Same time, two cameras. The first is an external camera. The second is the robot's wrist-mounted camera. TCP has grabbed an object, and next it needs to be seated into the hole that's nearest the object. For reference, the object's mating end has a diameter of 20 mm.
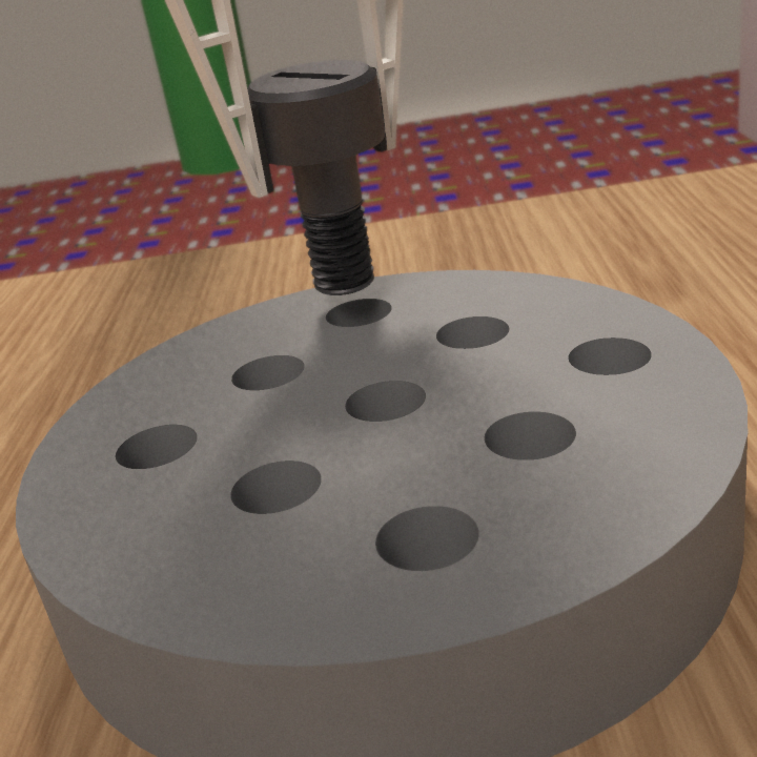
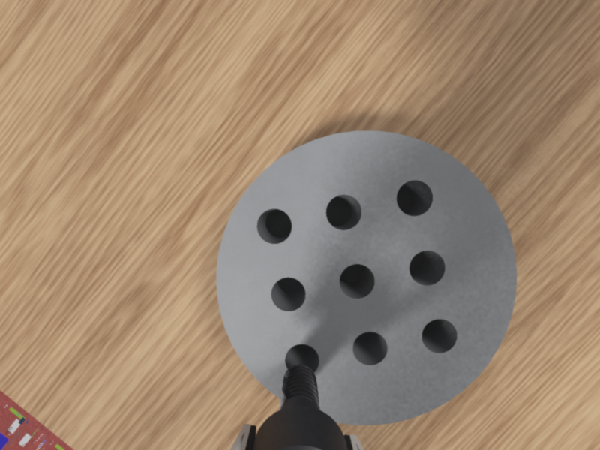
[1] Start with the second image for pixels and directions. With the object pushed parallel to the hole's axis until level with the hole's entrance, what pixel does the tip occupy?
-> (300, 370)
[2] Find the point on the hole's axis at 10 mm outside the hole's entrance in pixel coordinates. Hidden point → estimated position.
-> (301, 371)
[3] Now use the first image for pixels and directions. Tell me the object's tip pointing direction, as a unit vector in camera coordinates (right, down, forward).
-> [0.14, 0.85, 0.51]
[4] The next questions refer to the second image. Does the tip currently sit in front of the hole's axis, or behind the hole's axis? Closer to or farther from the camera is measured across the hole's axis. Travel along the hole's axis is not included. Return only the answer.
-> behind
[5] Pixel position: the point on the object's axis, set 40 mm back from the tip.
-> (299, 441)
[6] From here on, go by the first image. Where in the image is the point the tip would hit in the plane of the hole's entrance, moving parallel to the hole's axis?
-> (348, 306)
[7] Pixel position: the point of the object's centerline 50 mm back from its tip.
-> (317, 126)
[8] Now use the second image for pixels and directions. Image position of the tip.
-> (299, 380)
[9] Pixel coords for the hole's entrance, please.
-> (302, 360)
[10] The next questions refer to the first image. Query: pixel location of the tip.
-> (344, 282)
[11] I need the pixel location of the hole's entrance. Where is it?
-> (358, 312)
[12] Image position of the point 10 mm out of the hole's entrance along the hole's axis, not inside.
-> (353, 283)
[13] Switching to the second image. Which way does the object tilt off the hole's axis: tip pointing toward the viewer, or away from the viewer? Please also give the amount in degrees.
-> away, 2.9°
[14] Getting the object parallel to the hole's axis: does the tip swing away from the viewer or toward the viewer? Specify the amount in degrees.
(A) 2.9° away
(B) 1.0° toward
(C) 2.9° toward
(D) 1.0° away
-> C
